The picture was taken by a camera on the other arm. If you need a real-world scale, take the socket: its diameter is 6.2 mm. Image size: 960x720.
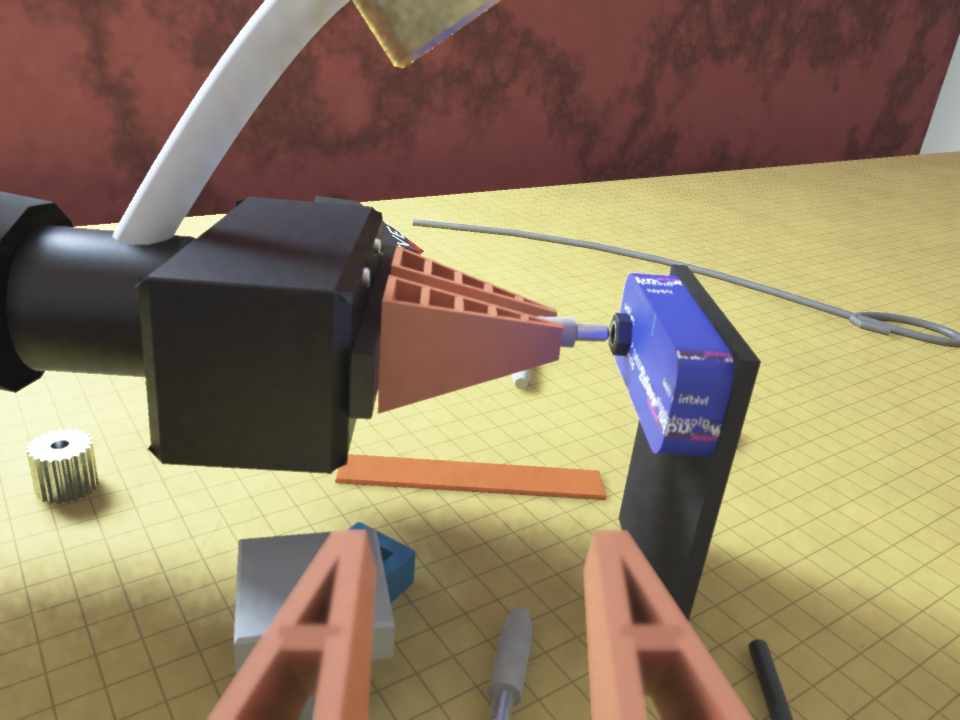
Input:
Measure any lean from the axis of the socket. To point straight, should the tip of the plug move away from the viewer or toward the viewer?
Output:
toward

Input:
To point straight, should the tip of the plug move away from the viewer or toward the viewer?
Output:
toward

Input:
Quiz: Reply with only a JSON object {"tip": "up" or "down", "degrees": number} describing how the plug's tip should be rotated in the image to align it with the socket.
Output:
{"tip": "down", "degrees": 2.6}

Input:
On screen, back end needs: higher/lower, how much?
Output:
Higher, 2.6°
